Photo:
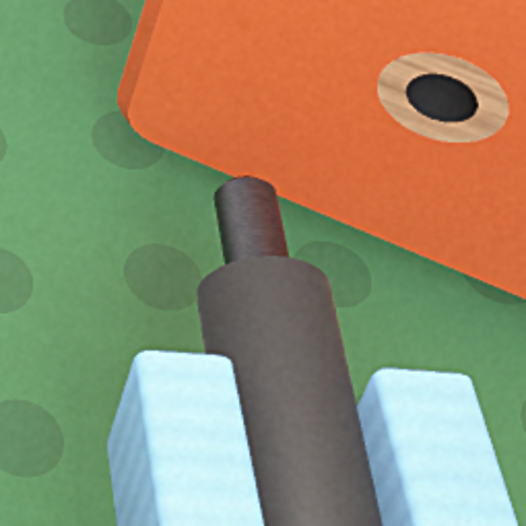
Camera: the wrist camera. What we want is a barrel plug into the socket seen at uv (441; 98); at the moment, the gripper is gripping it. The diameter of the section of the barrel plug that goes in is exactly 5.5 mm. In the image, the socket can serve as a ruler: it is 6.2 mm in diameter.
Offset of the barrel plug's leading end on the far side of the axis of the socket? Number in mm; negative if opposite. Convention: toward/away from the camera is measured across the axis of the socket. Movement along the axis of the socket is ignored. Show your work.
Tip at (243, 188), socket at (441, 98)
Gap along the axis ≈ 15.1 mm
Pushed straight in, it lands at (289, 76)
Its miss has a component of 29.3 px farther from the camera
Scale that way ≈ 7.28 px/mm
Offset = 29.3 / 7.28 = 4.0 mm
Final answer: +4.0
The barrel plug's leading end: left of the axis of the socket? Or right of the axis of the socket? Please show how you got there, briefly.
Tip at (243, 188), socket at (441, 98)
Gap along the axis ≈ 15.1 mm
Pushed straight in, it lands at (289, 76)
Its miss has a component of 150.0 px left
Scale that way ≈ 11.47 px/mm
Offset = 150.0 / 11.47 = 13.1 mm
Final answer: left
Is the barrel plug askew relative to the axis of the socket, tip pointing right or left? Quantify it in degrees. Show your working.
Tip at (243, 188)
30 mm back along its center line: (301, 499)
If it were straight, that would be at (133, 455)
The difference has a component of 173.2 px right
At about 13.59 px/mm, that's 173.2 / 13.59 = 12.7 mm
Its back end leans asin(12.7 / 30) = 25° that way, so its tip points left
Final answer: left, 25°
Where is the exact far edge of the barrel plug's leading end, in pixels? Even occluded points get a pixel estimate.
(239, 200)
